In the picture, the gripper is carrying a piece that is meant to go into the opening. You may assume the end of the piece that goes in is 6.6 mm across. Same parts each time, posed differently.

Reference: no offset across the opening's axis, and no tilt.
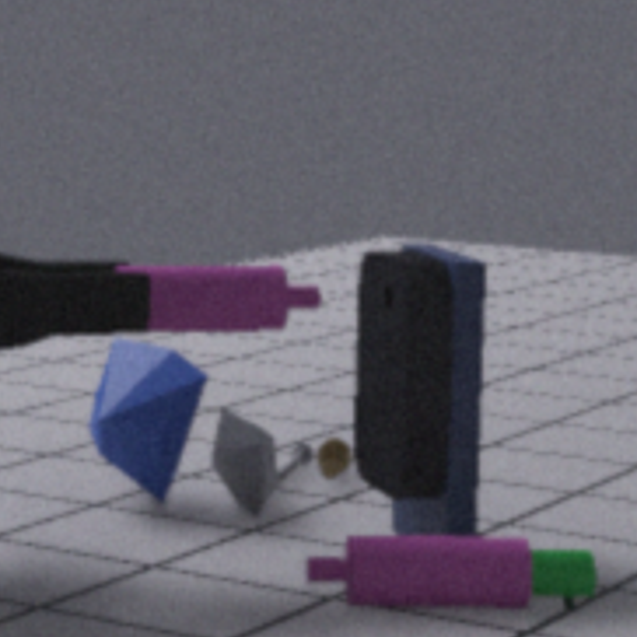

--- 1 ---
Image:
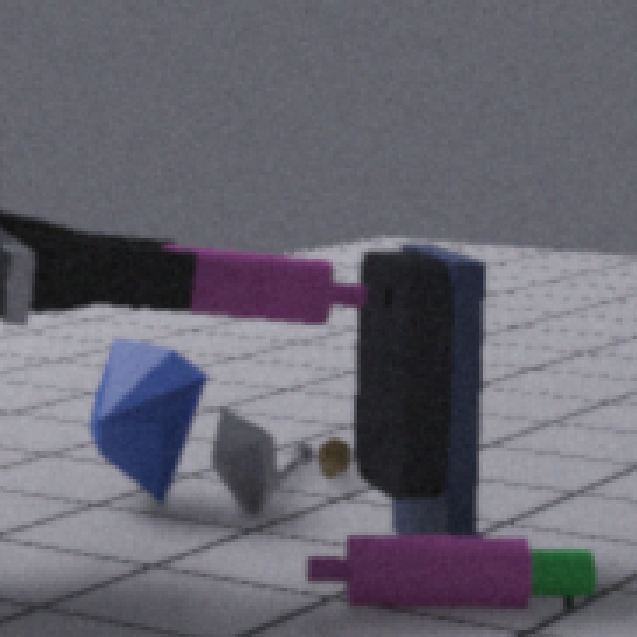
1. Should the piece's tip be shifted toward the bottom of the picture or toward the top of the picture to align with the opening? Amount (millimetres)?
0.2 mm down
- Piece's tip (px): [362, 296]
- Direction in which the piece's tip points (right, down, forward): [0.98, 0.09, 0.15]

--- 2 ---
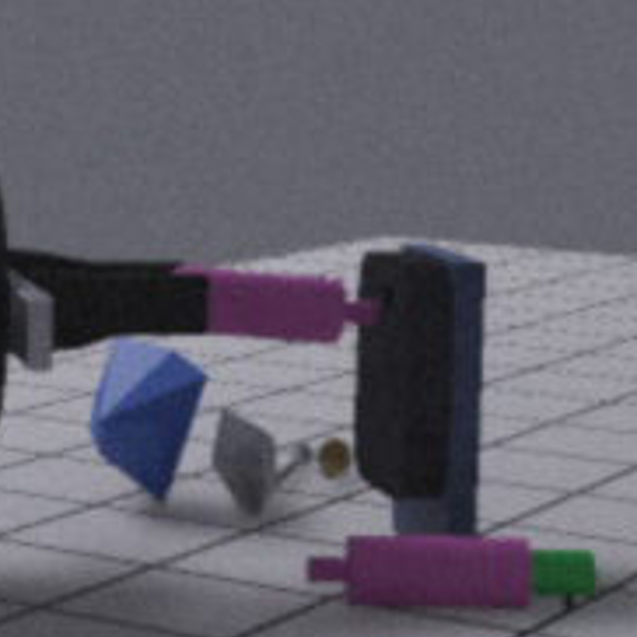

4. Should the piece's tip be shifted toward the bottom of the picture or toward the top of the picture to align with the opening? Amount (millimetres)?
4.6 mm up
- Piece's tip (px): [373, 314]
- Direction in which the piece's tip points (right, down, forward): [0.98, 0.08, 0.17]
